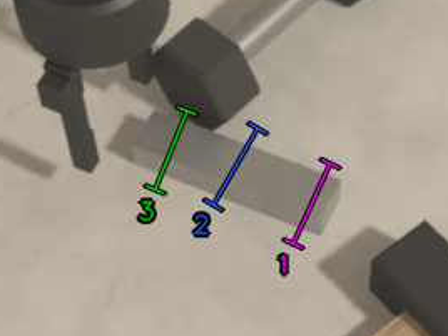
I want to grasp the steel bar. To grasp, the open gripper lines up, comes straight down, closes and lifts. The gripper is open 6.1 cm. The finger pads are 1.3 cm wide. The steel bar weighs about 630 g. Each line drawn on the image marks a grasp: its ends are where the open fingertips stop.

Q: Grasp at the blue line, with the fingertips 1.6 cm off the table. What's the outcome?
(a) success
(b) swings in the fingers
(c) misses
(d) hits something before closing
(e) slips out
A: a
